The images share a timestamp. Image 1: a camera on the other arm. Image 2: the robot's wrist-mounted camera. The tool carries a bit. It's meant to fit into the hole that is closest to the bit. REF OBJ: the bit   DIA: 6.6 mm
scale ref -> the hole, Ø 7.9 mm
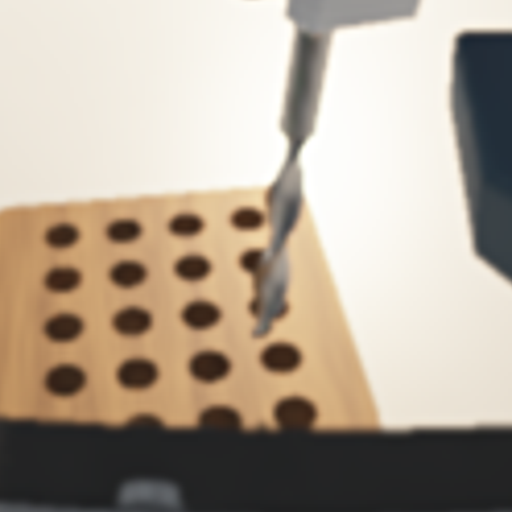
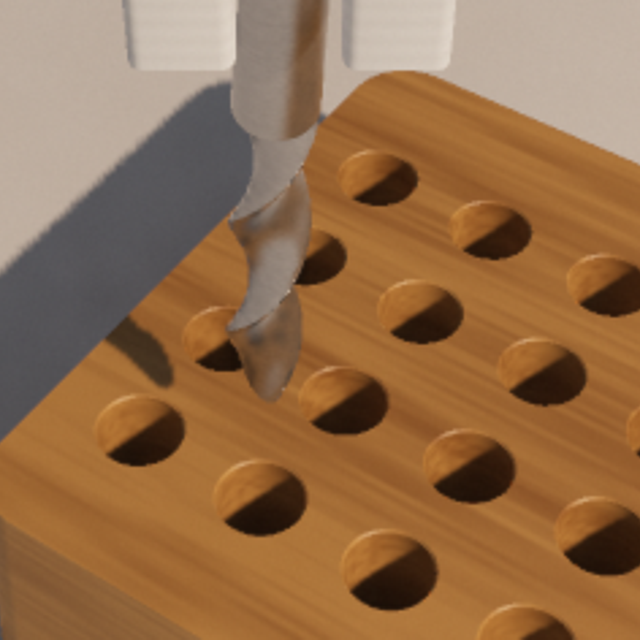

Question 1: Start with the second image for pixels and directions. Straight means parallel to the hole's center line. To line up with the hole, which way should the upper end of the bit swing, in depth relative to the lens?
Away from the lens
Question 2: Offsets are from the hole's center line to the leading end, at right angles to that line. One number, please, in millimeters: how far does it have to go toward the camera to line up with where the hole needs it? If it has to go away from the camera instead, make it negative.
+4.6 mm
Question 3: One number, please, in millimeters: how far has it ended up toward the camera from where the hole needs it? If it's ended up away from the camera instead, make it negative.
-4.6 mm
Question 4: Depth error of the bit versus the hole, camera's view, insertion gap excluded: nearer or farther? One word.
farther
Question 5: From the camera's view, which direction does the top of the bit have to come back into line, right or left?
Left
